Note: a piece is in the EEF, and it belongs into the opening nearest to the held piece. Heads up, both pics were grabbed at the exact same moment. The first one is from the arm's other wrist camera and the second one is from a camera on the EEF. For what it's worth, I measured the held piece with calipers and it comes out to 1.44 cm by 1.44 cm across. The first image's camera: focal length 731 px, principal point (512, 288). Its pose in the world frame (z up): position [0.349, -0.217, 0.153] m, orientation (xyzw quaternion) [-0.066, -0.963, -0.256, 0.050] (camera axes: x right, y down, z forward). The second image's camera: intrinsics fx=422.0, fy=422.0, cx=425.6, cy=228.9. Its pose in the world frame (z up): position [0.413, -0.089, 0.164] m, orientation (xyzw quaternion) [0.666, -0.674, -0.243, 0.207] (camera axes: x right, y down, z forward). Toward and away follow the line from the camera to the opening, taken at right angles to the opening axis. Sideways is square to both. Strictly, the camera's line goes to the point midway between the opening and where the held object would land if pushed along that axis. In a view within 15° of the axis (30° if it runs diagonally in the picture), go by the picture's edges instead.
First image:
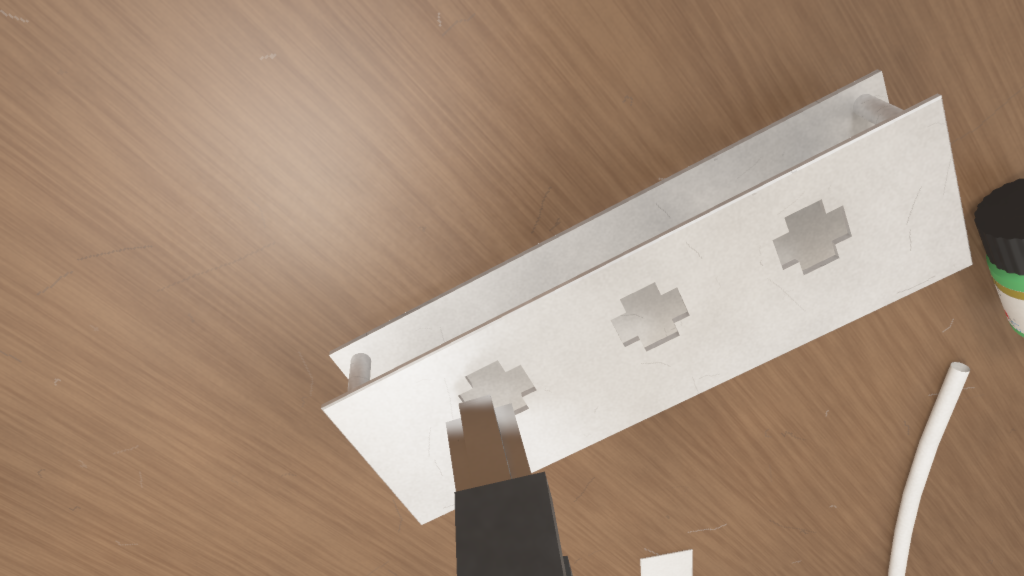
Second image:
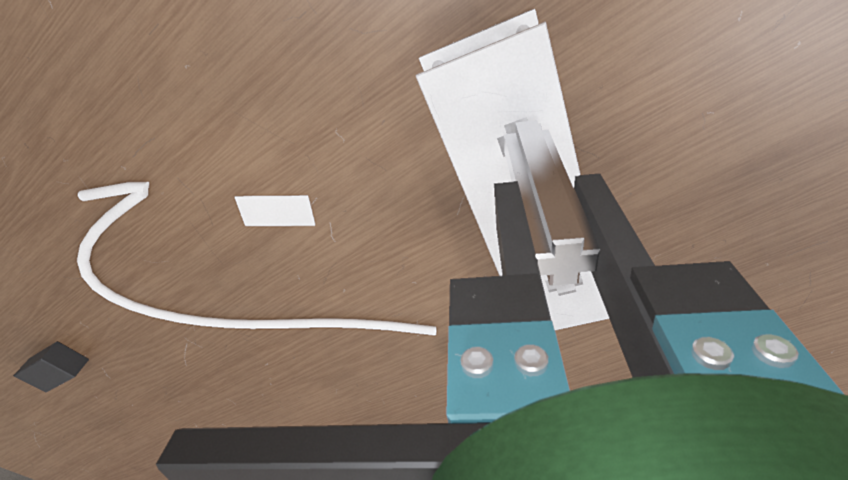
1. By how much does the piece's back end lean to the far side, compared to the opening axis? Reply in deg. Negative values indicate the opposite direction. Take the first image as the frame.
-1
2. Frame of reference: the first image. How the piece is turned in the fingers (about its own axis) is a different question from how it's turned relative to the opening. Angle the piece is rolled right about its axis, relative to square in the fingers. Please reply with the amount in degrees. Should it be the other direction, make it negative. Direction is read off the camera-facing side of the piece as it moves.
0
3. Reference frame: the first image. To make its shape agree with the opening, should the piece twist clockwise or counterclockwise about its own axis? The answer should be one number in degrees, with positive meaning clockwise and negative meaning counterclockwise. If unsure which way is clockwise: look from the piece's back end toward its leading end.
-14
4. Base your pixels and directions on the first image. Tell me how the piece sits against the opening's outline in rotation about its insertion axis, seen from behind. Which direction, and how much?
Clockwise, 14 degrees
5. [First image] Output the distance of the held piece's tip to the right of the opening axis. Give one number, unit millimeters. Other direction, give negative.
-4.4
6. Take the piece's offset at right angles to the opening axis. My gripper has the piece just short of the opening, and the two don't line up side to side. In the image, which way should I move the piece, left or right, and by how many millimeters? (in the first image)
Right, 4.4 mm
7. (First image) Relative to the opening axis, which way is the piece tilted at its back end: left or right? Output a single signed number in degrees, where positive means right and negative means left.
3
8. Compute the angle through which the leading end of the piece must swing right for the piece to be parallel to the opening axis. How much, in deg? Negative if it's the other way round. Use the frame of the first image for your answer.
3
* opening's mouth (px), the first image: (497, 392)
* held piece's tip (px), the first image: (481, 422)
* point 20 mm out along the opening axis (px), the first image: (508, 453)
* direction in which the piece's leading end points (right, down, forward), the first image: [-0.17, -0.46, 0.87]
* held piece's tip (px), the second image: (525, 140)
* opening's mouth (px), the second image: (521, 140)
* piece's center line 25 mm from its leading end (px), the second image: (539, 181)
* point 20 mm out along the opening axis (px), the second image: (529, 167)
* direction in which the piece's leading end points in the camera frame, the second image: [0.03, -0.64, 0.77]
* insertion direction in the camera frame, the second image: [0.04, -0.60, 0.80]
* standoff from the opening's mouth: 9.1 mm
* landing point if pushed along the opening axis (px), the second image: (522, 128)
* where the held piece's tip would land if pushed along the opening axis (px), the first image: (478, 396)
